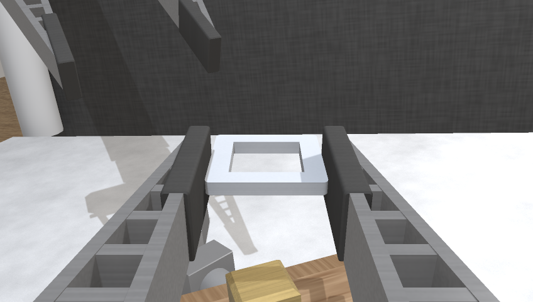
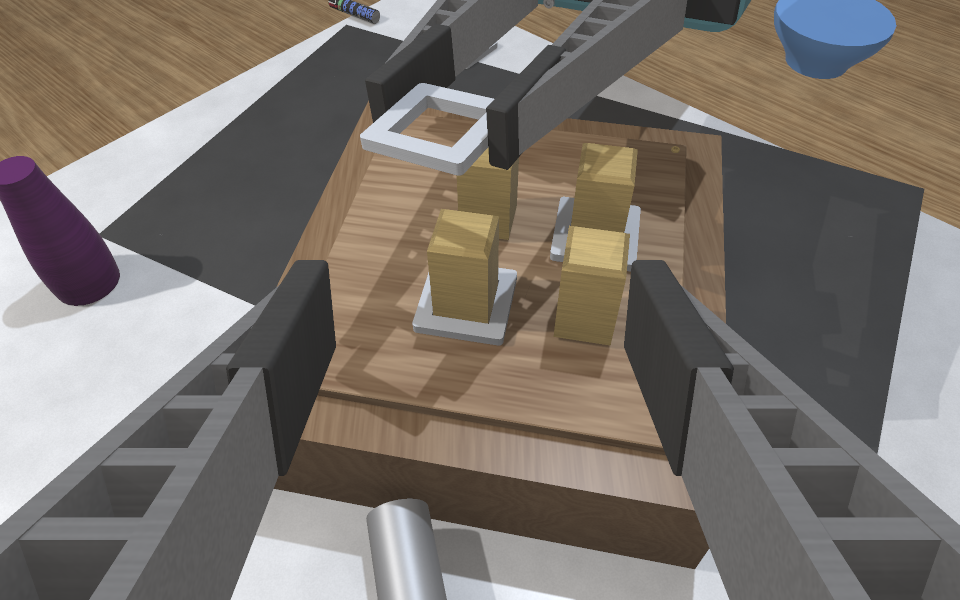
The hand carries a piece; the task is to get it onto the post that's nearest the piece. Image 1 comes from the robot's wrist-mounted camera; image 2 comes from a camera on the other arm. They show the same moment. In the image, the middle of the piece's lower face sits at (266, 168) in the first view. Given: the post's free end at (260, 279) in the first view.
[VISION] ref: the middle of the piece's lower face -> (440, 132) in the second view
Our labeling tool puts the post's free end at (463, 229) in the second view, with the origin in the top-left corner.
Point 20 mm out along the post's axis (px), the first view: (255, 231)
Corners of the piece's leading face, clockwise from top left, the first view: (217, 145), (315, 145), (328, 195), (204, 195)
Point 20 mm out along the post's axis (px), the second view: (462, 188)
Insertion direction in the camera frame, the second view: [0.01, 0.63, 0.78]
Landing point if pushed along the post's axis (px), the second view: (446, 227)
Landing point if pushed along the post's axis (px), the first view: (277, 274)

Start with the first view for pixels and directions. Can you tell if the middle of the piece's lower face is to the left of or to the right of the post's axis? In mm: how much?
Right, 6.1 mm

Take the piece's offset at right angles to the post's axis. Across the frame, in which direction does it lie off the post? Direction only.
right

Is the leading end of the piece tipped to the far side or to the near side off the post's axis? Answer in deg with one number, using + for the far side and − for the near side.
4

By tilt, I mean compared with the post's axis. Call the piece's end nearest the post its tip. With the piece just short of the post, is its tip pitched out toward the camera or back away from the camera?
Back away from the camera

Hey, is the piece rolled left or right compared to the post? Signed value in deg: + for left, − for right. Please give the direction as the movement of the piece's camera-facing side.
17

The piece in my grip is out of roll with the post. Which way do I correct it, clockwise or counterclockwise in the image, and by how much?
Counterclockwise, by 17°.

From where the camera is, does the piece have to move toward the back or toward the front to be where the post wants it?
front

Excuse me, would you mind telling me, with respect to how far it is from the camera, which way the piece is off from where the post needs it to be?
Too far from the camera

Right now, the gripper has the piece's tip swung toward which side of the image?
Left

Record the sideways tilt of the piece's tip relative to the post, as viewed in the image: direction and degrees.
Left, 5°
